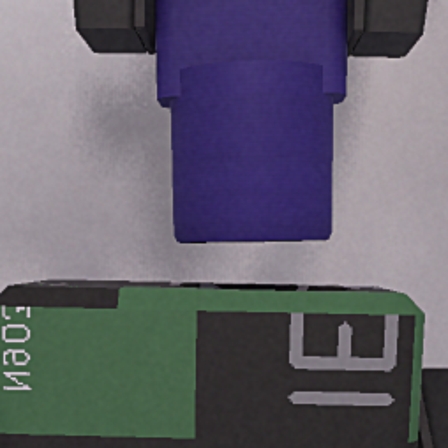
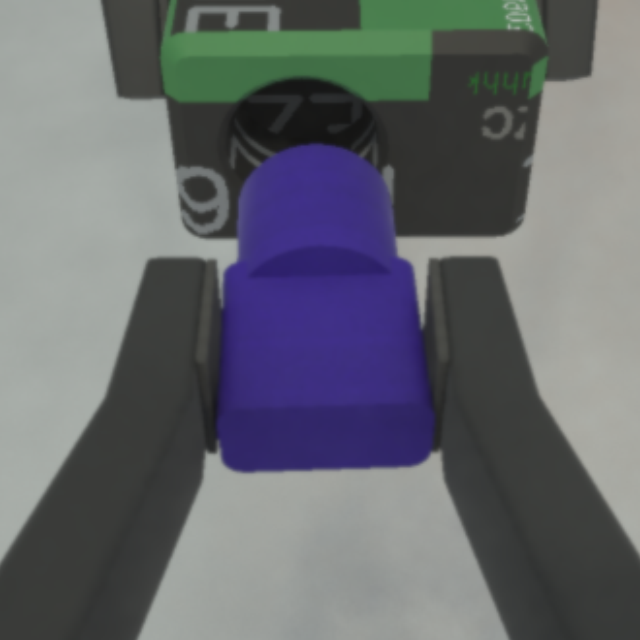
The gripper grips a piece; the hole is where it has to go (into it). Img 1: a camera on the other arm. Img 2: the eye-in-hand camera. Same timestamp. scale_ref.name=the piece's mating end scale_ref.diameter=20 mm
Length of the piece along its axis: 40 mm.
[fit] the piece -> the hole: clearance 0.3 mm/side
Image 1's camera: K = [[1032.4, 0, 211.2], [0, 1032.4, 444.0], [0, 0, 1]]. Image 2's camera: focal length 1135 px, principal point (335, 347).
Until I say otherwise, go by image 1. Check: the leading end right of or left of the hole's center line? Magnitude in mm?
2 mm left
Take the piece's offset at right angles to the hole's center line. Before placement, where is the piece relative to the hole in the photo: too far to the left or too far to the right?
It's too far to the left.
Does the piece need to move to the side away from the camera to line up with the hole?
No
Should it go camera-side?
Yes.
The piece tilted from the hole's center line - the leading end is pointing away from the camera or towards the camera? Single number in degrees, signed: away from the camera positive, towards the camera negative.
0.0
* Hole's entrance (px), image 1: (264, 287)
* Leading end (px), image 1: (252, 241)
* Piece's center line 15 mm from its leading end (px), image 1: (251, 117)
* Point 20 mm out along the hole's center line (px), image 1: (269, 117)
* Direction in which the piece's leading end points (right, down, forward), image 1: [0.02, 0.98, 0.18]
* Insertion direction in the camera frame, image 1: [-0.02, 0.98, 0.18]
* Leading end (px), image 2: (314, 204)
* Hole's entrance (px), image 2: (303, 149)
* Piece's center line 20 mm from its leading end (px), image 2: (319, 309)
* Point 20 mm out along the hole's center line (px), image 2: (300, 249)
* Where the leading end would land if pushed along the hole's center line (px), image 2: (315, 178)
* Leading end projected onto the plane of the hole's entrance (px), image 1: (251, 285)
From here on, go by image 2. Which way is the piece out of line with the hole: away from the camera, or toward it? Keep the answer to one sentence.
It is out of line away from the camera.
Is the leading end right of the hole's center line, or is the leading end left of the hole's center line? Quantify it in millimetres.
2 mm right
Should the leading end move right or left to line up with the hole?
Left
